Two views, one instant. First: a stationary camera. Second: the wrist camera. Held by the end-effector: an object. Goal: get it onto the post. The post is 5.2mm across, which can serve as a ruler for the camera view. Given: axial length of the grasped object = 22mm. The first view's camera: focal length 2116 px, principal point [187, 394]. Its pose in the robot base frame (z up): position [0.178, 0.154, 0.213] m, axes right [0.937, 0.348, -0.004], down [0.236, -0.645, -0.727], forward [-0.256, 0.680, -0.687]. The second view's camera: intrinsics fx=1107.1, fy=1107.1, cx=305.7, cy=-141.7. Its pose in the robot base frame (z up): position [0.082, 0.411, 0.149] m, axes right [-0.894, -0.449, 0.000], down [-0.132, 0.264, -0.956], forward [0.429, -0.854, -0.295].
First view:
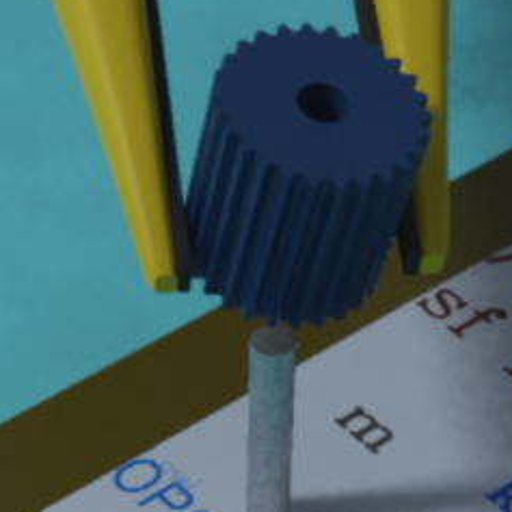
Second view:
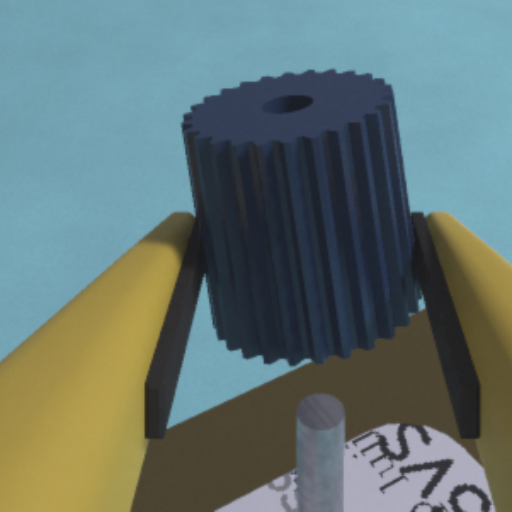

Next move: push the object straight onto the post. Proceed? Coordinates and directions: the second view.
Not yet. Tilt the object's upper end 8.2° right and 10.8° closer to the camera, pivoting on its bottom. Then slide it straight on.
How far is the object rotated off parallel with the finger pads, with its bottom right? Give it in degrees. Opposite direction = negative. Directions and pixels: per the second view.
8.1
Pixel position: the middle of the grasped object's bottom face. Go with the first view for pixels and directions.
[280, 248]
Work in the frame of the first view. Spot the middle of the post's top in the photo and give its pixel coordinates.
[273, 340]
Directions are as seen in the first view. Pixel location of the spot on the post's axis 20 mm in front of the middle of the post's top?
[277, 198]
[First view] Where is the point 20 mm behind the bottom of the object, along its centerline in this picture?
[318, 118]
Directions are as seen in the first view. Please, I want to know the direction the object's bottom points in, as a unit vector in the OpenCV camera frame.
[-0.16, 0.59, 0.79]
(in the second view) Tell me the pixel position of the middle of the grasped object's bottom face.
[317, 305]
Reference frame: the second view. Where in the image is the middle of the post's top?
[320, 411]
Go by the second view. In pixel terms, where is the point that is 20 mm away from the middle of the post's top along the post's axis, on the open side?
[321, 256]
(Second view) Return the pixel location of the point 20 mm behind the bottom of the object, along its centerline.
[290, 124]
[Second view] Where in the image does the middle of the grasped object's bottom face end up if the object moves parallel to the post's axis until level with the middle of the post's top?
[316, 408]
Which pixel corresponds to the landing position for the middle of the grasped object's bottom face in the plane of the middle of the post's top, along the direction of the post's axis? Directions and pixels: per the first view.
[277, 342]
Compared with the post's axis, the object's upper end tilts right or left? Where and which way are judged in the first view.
Right
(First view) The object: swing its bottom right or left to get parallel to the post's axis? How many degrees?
Right, 9.7°
